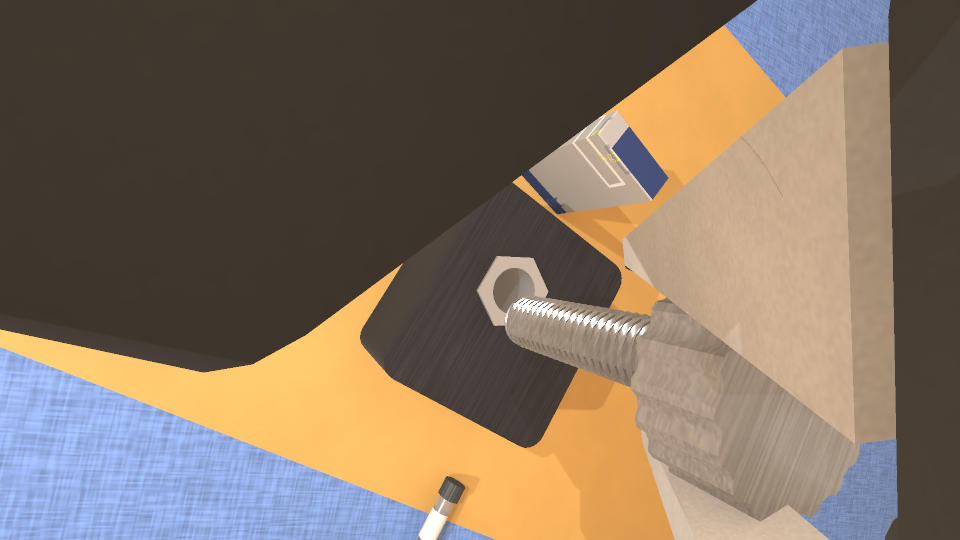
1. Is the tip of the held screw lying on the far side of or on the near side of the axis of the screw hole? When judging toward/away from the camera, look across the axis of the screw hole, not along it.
near side
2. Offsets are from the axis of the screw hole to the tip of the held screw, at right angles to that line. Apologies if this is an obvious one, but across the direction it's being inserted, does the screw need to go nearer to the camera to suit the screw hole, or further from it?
further
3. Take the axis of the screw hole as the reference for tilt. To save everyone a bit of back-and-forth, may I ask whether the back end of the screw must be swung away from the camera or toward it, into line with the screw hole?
Toward
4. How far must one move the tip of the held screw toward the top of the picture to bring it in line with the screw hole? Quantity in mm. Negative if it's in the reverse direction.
10.8
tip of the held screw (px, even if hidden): (526, 320)
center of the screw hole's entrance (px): (514, 291)
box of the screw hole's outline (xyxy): [493, 268, 534, 314]
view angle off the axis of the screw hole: 28°
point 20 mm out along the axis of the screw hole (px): (536, 295)
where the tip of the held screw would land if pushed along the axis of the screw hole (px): (490, 310)
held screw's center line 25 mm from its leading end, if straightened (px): (562, 330)
